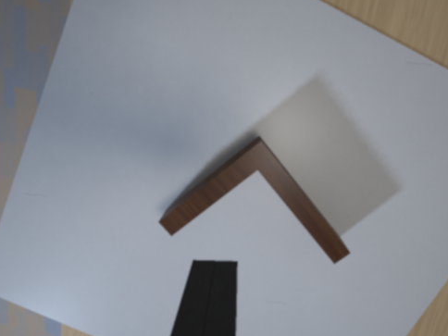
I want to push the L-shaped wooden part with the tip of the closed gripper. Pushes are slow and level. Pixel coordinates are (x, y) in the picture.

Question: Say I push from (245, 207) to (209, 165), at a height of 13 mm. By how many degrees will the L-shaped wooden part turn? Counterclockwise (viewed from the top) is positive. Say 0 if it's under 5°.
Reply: -13
